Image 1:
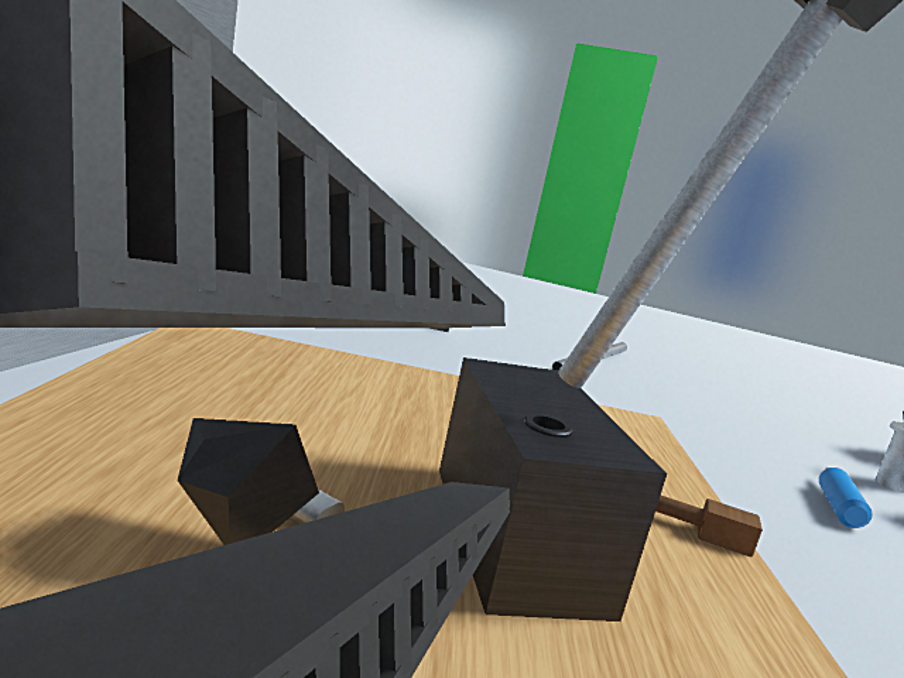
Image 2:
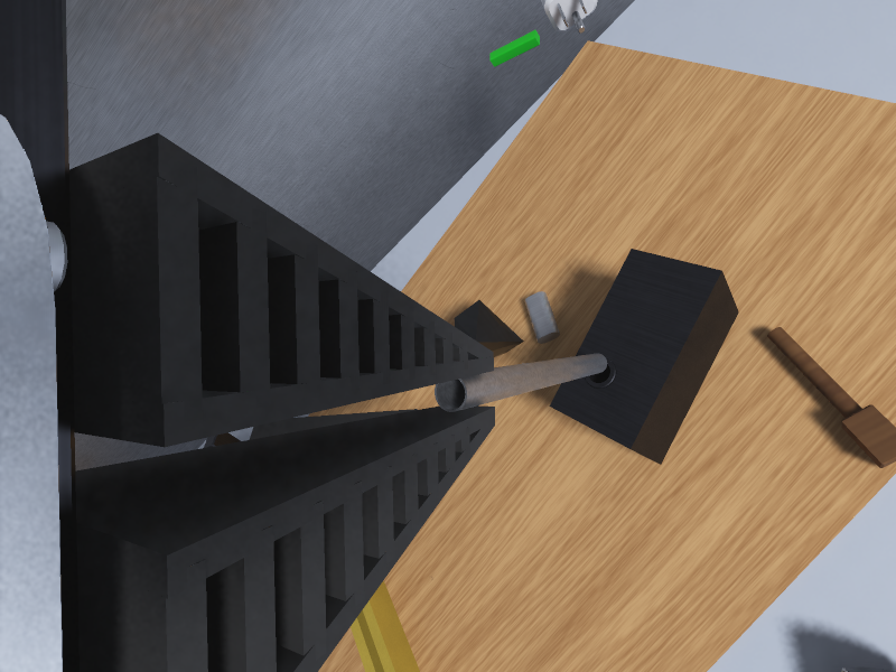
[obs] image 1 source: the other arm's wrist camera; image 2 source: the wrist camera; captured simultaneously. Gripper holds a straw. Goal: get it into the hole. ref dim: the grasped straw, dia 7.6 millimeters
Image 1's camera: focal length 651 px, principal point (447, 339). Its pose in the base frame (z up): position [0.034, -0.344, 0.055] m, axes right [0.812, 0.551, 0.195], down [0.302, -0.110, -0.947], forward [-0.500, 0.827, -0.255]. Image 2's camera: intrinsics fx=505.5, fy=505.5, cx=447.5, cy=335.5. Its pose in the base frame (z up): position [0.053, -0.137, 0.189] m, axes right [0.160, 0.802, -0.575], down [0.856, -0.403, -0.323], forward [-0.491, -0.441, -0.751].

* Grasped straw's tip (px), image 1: (570, 378)
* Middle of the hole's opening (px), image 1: (548, 422)
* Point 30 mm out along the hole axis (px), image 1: (575, 317)
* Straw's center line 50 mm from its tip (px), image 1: (680, 219)
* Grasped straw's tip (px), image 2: (597, 363)
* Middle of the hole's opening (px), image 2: (599, 372)
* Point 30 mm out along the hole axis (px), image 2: (570, 349)
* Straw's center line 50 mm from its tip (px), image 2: (552, 372)
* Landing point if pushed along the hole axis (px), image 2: (608, 372)
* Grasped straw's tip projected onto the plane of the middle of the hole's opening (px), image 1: (559, 422)
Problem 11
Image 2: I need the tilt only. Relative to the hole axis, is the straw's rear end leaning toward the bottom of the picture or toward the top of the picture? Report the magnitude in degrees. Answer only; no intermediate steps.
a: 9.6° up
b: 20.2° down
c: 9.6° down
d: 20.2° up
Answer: b
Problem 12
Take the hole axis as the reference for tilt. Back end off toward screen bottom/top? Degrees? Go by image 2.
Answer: Toward screen bottom, 20.2°
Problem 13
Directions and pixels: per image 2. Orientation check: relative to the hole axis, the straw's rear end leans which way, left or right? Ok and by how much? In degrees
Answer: Right, 1.4°
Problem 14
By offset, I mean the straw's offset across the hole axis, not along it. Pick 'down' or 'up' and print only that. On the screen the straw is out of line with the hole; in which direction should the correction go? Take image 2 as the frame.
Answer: up
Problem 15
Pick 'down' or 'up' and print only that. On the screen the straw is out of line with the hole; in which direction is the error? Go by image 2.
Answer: down
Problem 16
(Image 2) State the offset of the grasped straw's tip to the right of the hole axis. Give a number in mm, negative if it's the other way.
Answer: +3.8
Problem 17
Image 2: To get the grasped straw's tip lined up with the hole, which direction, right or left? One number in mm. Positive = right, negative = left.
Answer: -3.8
